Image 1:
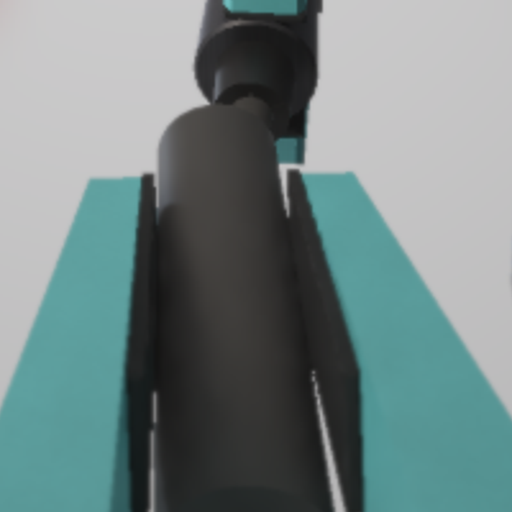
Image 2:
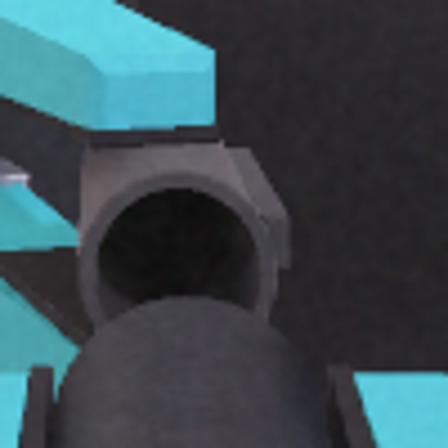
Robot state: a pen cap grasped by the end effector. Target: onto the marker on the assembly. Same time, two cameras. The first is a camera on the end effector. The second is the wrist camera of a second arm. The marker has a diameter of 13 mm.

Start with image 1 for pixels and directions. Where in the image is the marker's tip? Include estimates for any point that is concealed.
(248, 145)

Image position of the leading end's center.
(216, 153)

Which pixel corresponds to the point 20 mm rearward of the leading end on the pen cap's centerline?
(224, 262)

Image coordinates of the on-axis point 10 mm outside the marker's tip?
(243, 195)

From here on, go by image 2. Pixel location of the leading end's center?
(178, 274)

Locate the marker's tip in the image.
(178, 336)

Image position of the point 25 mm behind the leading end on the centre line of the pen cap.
(165, 217)

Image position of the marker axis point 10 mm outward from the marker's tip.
(174, 290)

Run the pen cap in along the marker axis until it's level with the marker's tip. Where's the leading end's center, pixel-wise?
(178, 283)

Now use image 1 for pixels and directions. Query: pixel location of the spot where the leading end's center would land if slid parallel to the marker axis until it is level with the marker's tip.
(218, 143)

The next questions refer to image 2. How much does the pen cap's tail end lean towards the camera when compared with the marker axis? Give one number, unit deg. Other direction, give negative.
-8

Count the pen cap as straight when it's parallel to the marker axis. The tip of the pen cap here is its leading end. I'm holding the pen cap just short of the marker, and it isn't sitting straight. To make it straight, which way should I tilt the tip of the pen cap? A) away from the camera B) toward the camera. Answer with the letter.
A

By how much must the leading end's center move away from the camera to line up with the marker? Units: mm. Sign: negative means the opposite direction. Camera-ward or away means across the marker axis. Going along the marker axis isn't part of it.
+4
